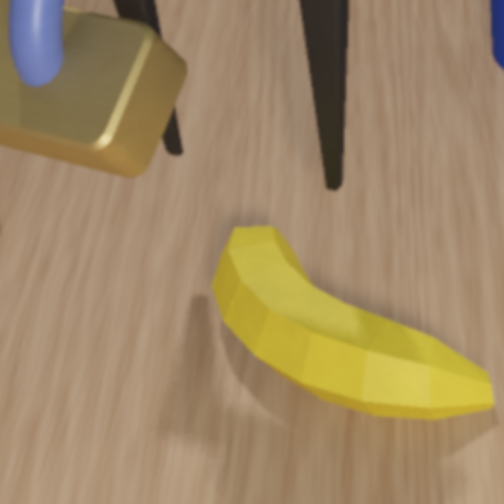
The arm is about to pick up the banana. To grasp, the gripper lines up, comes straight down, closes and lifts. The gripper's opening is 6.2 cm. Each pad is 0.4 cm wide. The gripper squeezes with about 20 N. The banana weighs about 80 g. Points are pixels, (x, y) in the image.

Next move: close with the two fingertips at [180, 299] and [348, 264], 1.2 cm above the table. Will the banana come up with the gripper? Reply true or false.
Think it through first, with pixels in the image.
Way in: clear.
The fingers overlap it by 1.7 cm from their tips.
Width at the pads: 3.2 cm
Once gripped, the pads press on it head-on.
Weight: about 80 g
Center of mass: [313, 323], 3.5 cm horizontally from the middle of where it's gripped
The pads can hold that.
Answer: true
